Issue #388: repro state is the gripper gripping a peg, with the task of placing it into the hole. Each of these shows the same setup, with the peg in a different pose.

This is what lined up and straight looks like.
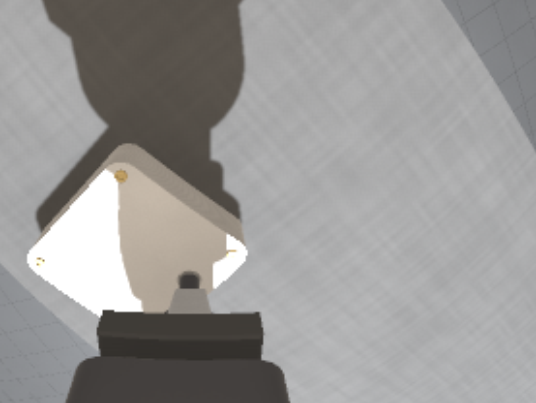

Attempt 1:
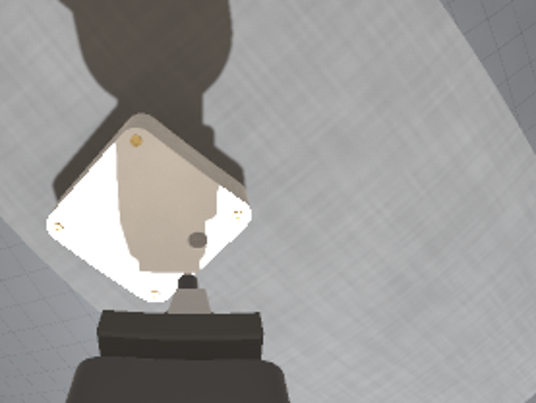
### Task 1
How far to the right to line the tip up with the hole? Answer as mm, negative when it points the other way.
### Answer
+4
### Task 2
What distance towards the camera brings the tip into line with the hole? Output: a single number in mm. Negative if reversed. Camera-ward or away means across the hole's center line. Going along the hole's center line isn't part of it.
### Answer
+7
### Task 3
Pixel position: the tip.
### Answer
[187, 281]
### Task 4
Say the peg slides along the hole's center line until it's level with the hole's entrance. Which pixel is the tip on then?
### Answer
[188, 255]

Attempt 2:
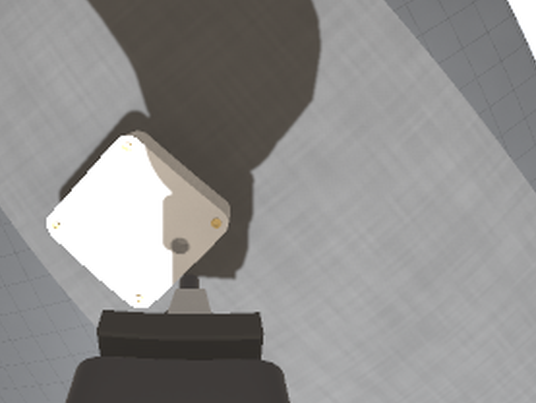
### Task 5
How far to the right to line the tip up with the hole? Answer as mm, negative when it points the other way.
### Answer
-8
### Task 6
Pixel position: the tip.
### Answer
[189, 281]
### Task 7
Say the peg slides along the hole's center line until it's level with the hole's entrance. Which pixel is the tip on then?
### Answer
[198, 253]

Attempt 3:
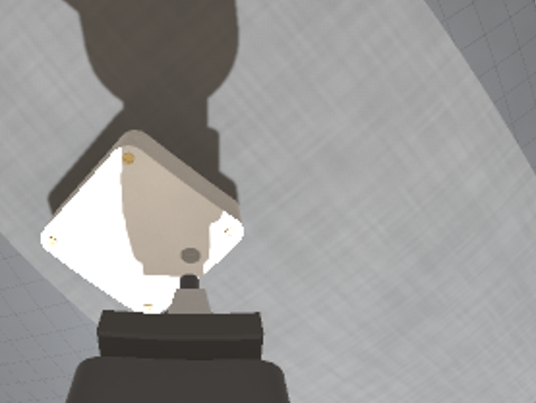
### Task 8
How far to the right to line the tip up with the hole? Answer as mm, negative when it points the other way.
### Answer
0
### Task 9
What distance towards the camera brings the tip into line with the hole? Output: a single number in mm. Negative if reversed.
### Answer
0
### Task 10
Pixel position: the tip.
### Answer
[189, 281]
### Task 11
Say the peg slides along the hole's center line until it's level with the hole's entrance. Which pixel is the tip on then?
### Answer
[190, 257]

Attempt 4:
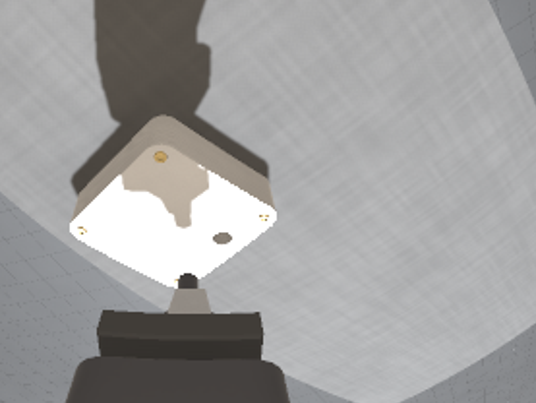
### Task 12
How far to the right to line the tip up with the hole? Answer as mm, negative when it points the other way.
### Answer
+13
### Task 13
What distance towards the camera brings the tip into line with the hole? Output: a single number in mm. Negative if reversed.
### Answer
0
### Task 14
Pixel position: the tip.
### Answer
[188, 280]
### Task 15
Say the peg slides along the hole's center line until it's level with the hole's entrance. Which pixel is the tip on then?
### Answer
[188, 241]
